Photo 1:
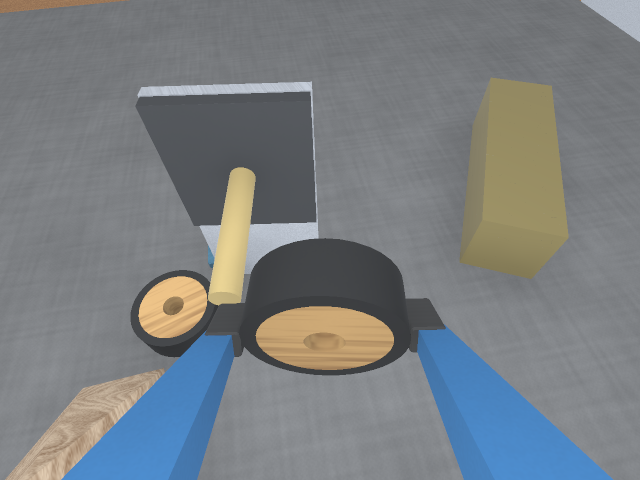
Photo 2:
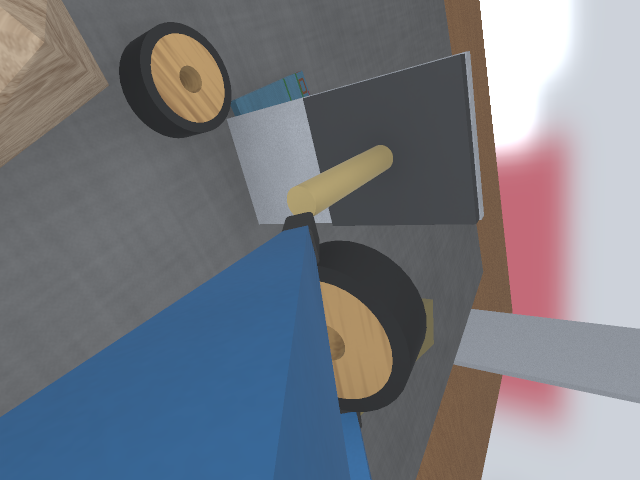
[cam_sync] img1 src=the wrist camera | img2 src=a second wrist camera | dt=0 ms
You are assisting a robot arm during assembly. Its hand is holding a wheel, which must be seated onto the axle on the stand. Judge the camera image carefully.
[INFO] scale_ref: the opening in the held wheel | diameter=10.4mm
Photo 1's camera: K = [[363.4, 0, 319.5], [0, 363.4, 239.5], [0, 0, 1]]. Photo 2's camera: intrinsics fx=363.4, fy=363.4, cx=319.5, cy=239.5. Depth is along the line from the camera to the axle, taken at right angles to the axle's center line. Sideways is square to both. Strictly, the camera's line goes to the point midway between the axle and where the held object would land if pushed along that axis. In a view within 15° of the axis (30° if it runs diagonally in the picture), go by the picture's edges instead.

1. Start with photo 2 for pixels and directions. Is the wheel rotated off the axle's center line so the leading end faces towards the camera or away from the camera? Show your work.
Leading end at (352,308)
10 mm back along its center line: (337,327)
If it were straight, that would be at (334,328)
The difference has a component of 2.9 px towards the camera
At about 2.52 px/mm, that's 2.9 / 2.52 = 1.2 mm
Its back end leans asin(1.2 / 10) = 7° that way, so its leading end points away from the camera
Answer: away
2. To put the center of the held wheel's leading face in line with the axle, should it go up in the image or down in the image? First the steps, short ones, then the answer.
Leading end at (352,308), axle at (300,203)
Gap along the axis ≈ 2.5 mm
Pushed straight on, it lands at (356,303)
Its miss has a component of 112.7 px down in the image
Scale that way ≈ 3.53 px/mm
Offset = 112.7 / 3.53 = 31.9 mm
Answer: up
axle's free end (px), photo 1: (224,299)
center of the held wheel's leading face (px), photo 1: (326,286)
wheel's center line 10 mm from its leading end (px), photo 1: (325,318)
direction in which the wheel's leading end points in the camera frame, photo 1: [0.03, -0.75, 0.66]
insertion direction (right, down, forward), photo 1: [-0.02, -0.81, 0.58]
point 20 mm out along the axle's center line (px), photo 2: (251,231)
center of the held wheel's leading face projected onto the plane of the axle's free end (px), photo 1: (325,279)
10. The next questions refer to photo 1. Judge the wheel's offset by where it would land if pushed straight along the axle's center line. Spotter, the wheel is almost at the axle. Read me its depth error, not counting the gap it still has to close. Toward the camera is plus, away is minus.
+15.5 mm
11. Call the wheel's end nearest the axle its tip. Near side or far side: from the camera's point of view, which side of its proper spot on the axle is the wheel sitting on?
Near side
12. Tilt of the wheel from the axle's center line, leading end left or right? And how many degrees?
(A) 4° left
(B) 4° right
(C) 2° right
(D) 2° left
B
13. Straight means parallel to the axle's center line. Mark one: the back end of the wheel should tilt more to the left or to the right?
right
